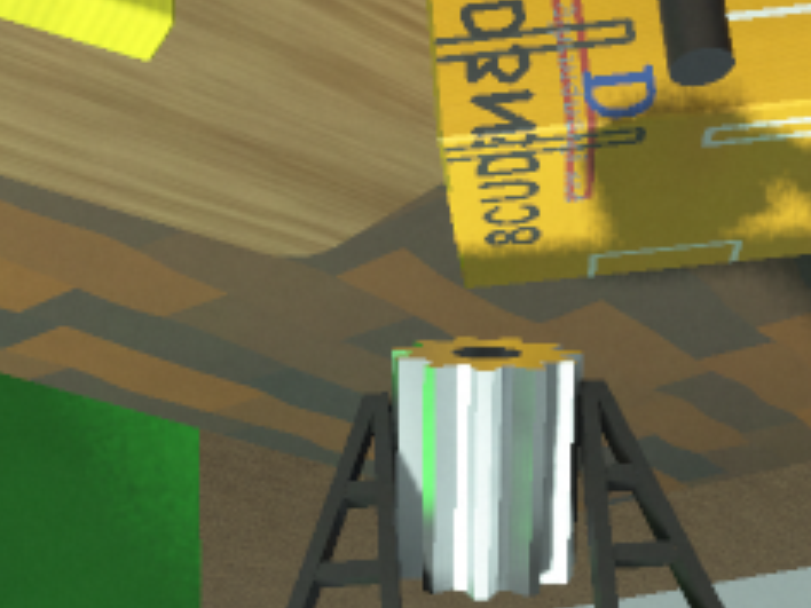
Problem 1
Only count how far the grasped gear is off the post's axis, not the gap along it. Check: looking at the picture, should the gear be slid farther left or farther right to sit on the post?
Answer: Farther right
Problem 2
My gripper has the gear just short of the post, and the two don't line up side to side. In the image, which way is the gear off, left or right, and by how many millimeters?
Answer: Left, 24.3 mm
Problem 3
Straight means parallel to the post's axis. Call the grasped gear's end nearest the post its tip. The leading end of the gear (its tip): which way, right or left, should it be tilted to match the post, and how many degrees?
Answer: Left, 9°
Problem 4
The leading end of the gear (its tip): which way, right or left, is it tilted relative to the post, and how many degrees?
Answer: Right, 9°
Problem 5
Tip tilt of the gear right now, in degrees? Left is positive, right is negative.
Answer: -9°
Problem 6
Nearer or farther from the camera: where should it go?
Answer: nearer
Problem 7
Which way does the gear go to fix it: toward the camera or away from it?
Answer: Toward the camera, 18.6 mm.
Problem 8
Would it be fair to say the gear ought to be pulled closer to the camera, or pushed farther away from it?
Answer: pulled
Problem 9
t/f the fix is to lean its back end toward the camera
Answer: true
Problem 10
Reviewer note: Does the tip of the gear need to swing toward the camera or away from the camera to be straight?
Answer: The tip needs to swing 30° away from the camera.
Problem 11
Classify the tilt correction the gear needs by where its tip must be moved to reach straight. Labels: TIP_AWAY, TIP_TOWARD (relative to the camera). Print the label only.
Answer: TIP_AWAY
